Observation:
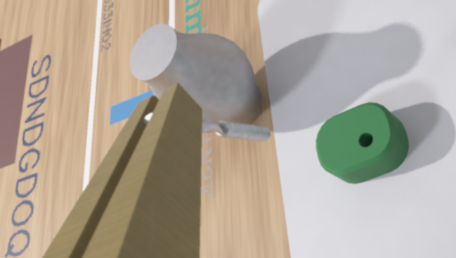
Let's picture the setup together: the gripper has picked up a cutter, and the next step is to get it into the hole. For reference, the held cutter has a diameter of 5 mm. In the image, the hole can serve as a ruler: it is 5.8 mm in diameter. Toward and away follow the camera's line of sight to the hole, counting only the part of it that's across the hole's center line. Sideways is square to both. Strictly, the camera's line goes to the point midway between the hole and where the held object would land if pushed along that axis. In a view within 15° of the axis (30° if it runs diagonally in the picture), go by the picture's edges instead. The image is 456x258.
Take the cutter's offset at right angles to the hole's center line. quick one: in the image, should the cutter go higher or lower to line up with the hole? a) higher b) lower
a
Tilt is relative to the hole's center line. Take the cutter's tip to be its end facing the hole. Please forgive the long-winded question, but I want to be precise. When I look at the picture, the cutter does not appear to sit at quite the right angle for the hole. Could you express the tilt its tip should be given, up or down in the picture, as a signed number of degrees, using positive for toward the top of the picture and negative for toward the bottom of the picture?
-10.3°
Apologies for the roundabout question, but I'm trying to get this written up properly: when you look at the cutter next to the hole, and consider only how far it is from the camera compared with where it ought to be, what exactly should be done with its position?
Move it closer to the camera
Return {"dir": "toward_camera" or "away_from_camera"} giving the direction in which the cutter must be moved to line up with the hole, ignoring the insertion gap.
{"dir": "toward_camera"}
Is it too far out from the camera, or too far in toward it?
Too far out from the camera, 11.4 mm.
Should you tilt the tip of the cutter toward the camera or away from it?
toward
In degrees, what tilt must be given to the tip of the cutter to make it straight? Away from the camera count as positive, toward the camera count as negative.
-10.7°
